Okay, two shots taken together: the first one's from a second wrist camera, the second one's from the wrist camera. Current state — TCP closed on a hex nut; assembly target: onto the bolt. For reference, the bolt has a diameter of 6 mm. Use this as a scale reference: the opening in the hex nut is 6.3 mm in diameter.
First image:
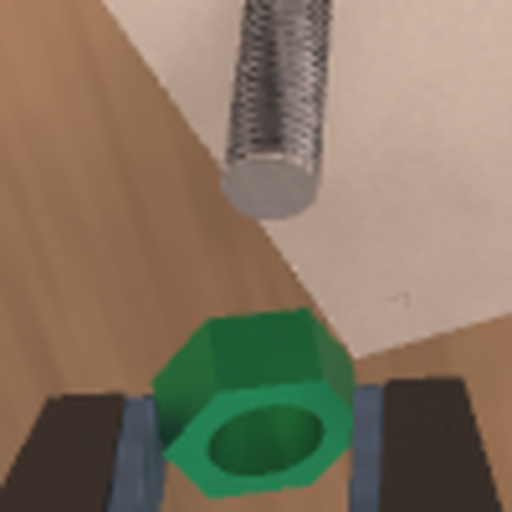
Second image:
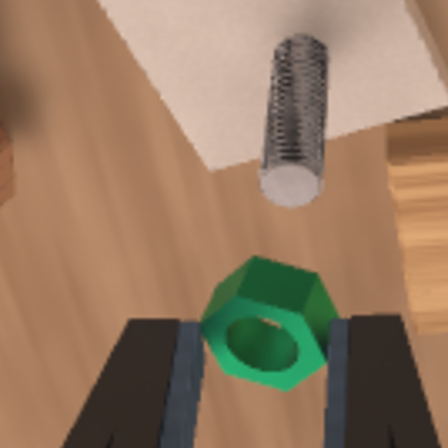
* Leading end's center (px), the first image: (251, 364)
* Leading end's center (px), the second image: (280, 300)
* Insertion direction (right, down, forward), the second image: [-0.02, -0.62, 0.79]
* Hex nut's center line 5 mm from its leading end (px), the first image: (265, 439)
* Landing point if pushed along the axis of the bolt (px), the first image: (269, 188)
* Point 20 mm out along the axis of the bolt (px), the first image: (241, 461)
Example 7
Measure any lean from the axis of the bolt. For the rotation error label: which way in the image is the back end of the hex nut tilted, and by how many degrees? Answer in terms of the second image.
Left, 13°
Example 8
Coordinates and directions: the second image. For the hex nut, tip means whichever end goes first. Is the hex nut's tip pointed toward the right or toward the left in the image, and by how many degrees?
Toward the right, 13°
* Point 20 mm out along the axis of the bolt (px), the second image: (274, 362)
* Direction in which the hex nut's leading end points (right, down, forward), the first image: [-0.25, -0.65, 0.72]
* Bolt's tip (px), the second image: (290, 186)
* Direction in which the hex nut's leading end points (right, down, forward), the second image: [0.20, -0.54, 0.82]
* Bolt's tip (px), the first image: (269, 189)
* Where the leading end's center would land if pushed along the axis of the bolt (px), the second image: (290, 186)
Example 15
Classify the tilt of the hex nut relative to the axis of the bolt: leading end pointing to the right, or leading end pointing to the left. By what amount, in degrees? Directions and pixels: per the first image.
Left, 13°
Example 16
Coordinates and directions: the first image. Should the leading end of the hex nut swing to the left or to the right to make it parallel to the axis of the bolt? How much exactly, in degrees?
Right, 13°
